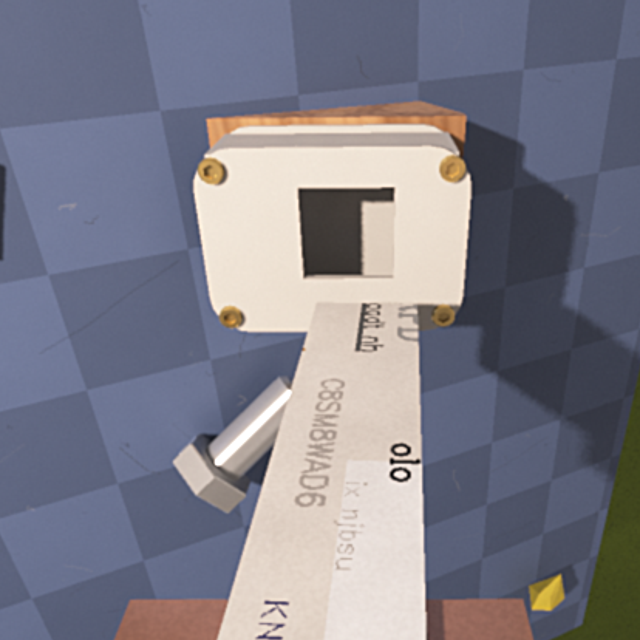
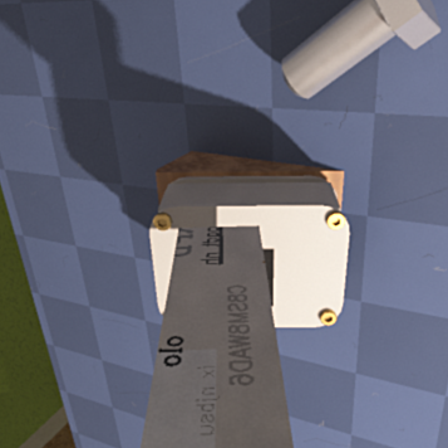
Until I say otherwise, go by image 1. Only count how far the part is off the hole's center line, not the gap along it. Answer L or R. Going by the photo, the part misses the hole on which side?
R

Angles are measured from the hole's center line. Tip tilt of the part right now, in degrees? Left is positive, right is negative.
-3°

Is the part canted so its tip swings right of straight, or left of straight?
Right

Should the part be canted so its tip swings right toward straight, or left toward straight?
Left

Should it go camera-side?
Yes.
